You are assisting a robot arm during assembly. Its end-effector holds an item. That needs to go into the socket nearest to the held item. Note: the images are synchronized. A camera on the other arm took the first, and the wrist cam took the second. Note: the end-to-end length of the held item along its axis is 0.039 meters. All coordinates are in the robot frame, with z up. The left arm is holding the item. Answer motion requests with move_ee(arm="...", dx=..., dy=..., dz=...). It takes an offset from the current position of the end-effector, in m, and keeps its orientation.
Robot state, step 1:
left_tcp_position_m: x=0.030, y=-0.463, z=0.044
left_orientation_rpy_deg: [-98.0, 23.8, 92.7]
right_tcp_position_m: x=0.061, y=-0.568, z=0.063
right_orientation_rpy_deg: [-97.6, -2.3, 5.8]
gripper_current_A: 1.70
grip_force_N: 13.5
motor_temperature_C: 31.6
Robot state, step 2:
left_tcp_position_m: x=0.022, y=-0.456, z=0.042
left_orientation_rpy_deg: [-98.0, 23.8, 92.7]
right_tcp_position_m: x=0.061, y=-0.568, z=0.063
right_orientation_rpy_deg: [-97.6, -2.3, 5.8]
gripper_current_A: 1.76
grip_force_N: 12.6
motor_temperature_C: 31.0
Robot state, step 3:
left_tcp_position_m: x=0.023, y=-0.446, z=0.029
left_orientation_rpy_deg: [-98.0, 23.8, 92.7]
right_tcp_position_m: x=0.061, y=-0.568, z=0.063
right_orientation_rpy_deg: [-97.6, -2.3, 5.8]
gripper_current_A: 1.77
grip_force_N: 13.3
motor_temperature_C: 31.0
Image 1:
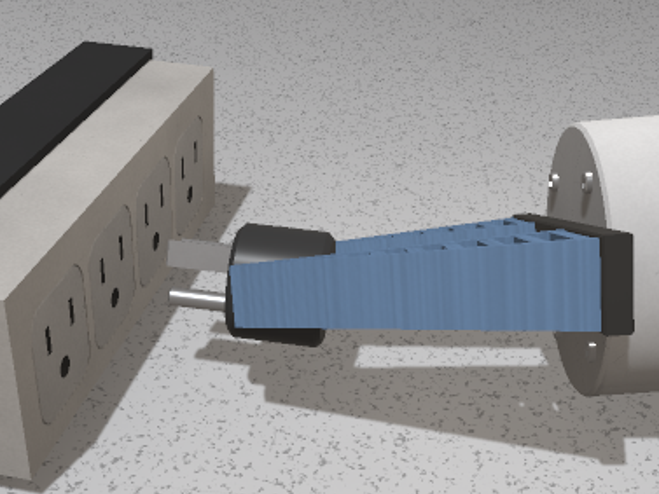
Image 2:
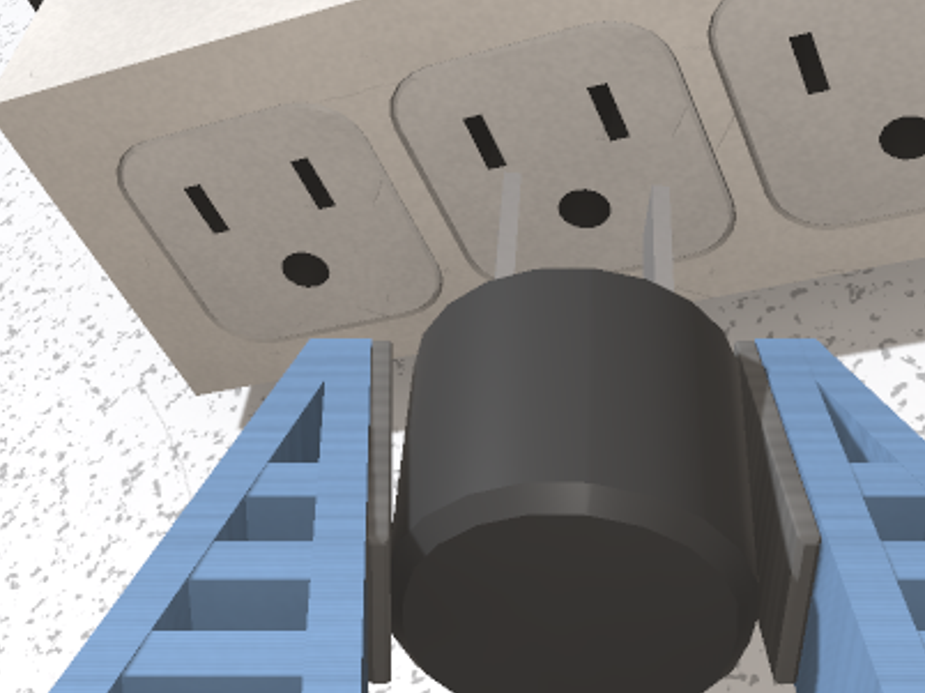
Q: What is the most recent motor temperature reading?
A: 31.0 C

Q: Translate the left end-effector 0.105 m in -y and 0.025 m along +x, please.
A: move_ee(arm="left", dx=0.025, dy=-0.105, dz=0.000)
